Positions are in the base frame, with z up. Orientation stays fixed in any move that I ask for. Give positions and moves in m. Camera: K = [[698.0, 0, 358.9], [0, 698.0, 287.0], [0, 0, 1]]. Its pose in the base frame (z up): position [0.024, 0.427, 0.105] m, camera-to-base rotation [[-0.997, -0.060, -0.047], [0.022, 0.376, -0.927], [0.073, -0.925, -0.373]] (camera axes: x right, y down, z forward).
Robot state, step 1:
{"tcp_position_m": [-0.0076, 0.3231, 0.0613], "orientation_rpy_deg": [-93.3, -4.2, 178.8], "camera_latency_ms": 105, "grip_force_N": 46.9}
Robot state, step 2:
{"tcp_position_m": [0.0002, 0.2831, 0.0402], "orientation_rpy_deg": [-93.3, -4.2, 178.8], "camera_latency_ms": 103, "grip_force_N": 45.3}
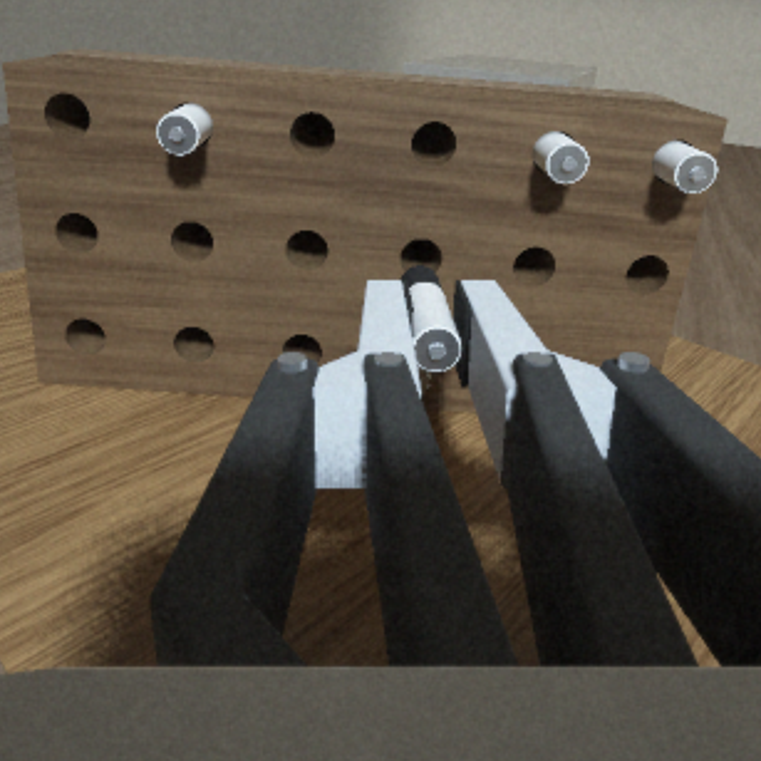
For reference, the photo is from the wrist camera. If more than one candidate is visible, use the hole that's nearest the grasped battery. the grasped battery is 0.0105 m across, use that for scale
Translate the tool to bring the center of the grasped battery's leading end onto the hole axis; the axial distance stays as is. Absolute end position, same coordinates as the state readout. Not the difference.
[-0.0009, 0.2831, 0.0427]
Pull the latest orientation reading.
[-93.3, -4.2, 178.8]
